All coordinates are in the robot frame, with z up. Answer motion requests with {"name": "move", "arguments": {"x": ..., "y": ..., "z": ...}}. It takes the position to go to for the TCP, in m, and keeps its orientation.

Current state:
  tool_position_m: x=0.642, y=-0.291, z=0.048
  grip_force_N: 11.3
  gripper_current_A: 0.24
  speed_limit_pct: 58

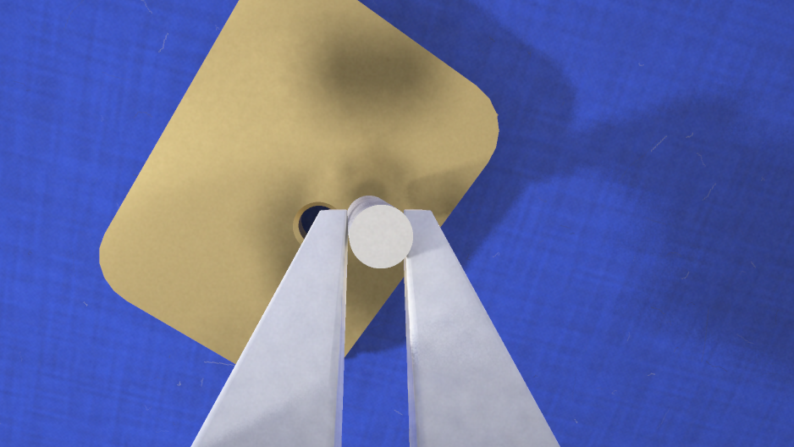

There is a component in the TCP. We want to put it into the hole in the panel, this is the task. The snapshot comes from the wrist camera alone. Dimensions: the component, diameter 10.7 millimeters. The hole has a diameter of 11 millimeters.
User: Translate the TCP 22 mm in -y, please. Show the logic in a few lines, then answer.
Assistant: Now at x=0.642, y=-0.291, z=0.048
Move by x=0.000, y=-0.022, z=0.000
x: 0.642 + 0.000 = 0.642
y: -0.291 - 0.022 = -0.313
z: 0.048 + 0.000 = 0.048
=> {"name": "move", "arguments": {"x": 0.642, "y": -0.313, "z": 0.048}}
